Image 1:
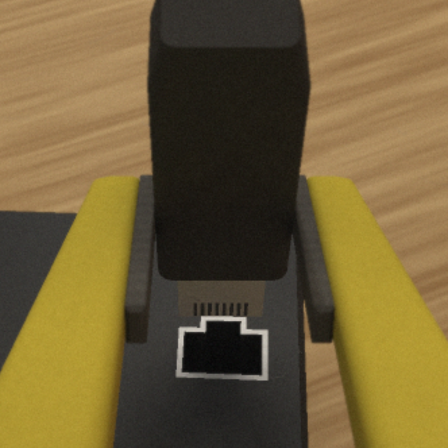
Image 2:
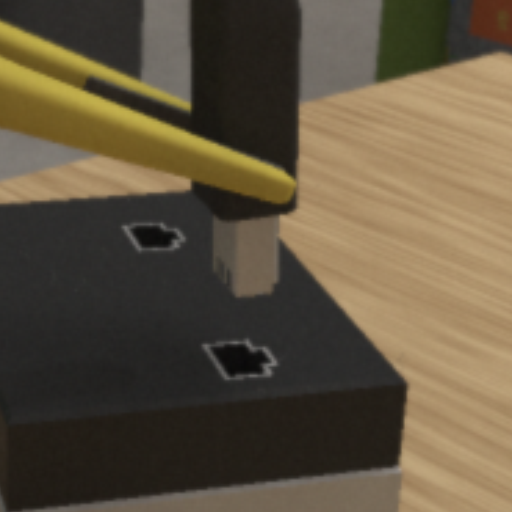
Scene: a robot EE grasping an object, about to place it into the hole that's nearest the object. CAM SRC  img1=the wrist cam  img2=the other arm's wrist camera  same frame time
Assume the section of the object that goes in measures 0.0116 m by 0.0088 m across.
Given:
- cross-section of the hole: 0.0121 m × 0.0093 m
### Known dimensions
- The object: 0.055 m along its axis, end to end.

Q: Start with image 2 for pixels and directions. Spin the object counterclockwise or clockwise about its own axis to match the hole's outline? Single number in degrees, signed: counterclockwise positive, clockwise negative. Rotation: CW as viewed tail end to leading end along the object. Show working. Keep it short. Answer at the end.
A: Across its leading end, its midline runs from (218, 285) to (266, 278)
Matched to the hole, that would run from (218, 285) to (267, 278)
So it's rolled about 2° counterclockwise
Final answer: -2
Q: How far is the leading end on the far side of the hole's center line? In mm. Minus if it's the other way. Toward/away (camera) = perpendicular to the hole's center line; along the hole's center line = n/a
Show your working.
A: Image 2: leading end at (242, 282), hole at (237, 359)
Image 1: leading end at (219, 296), hole at (222, 353)
Let g be the gap along the axis, d the offset away from image 2's camera, and s the offset to the right in image 2
s ≈ 0.2 mm
In image 2 it looks 13.4 mm out along the axis: 0.89 g + 0.45 d = 13.4
In image 1 it looks -0.7 mm across the axis (right is positive): -0.94 d + 0.33 s = -0.7
Solving: g = 14.6 mm, d = 0.8 mm
Final answer: 0.8
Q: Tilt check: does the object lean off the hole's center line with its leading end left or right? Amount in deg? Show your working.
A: Leading end at (242, 282)
30 mm back along its center line: (244, 117)
If it were straight, that would be at (252, 116)
The difference has a component of 8.4 px left
At about 6.1 px/mm, that's 8.4 / 6.1 = 1.4 mm
Its tail end leans asin(1.4 / 30) = 3° that way, so its leading end points right
Final answer: 3° right
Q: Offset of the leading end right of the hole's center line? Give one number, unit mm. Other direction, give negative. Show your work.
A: Leading end at (242, 282), hole at (237, 359)
Gap along the axis ≈ 14.7 mm
Pushed straight in, it lands at (238, 357)
Its miss has a component of 1.1 px right
Scale that way ≈ 5.71 px/mm
Offset = 1.1 / 5.71 = 0.2 mm
Final answer: 0.2
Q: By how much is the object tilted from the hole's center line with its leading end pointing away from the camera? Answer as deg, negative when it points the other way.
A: 1
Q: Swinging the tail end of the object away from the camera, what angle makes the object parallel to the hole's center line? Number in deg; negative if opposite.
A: 1
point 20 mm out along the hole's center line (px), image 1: (225, 277)
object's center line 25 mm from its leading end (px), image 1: (223, 190)
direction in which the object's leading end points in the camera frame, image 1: [0.00, 0.63, 0.78]
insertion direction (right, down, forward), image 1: [0.00, 0.67, 0.75]
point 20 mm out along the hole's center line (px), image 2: (243, 255)
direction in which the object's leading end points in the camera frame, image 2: [0.02, 0.90, 0.43]
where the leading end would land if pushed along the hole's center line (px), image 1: (218, 350)
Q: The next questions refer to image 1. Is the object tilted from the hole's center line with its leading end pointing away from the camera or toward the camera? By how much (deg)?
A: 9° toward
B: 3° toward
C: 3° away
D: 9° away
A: C
